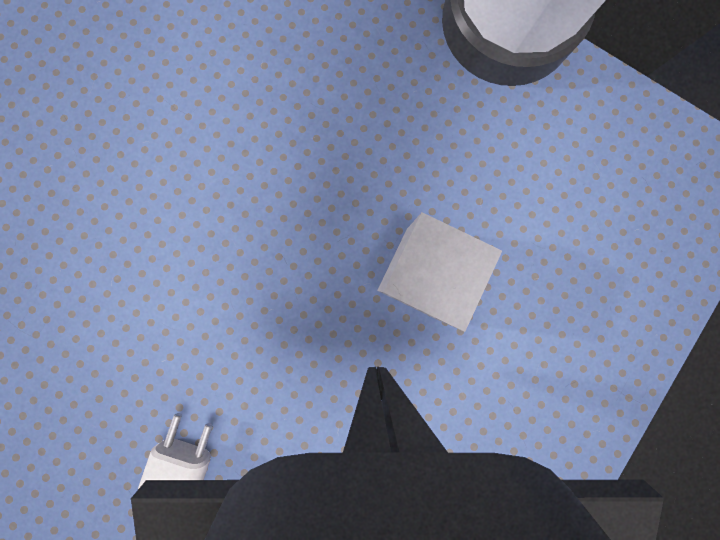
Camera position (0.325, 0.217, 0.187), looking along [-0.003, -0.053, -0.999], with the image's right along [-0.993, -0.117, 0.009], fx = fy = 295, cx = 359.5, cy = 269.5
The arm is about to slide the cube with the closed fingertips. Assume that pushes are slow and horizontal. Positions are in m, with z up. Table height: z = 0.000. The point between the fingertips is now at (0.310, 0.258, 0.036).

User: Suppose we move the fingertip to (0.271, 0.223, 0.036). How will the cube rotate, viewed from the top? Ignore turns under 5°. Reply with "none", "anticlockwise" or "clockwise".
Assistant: anticlockwise

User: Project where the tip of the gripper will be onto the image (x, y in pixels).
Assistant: (459, 311)

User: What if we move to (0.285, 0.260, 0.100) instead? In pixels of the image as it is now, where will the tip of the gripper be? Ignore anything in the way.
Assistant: (476, 452)
